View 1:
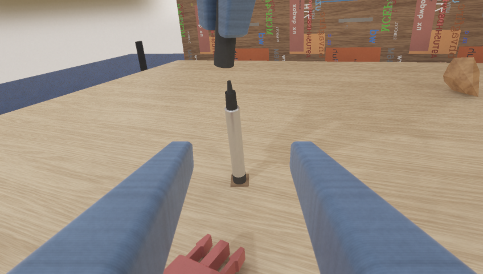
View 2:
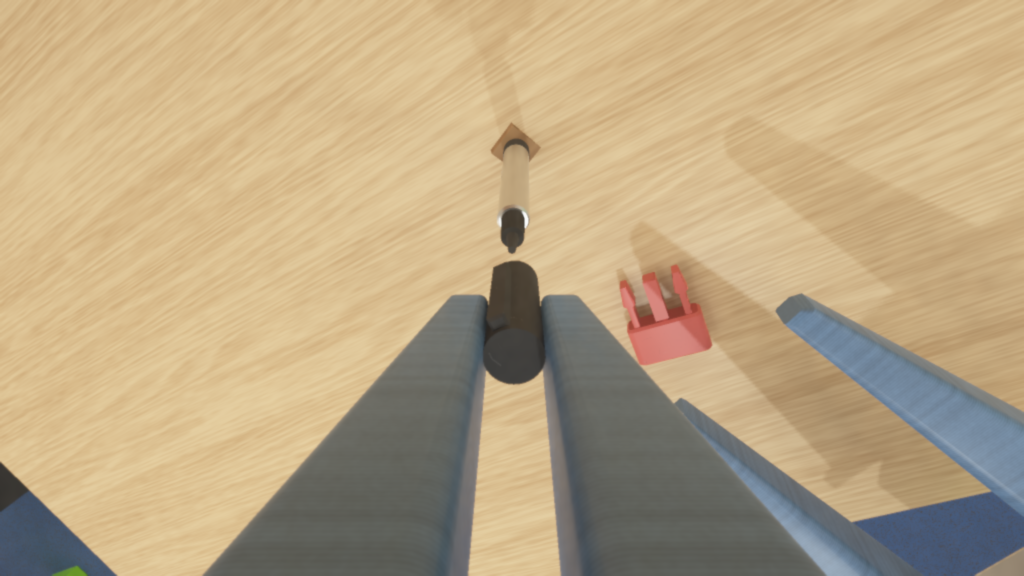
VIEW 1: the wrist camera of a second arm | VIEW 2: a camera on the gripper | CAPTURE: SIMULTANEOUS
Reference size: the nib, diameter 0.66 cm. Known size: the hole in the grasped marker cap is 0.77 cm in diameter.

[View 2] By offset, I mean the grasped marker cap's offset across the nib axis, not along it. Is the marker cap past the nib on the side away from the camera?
Yes

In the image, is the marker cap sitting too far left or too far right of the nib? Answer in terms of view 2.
Right

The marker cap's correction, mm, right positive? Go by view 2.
-1.0 mm

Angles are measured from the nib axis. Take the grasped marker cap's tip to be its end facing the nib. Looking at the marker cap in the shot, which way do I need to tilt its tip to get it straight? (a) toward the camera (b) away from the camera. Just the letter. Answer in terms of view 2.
a
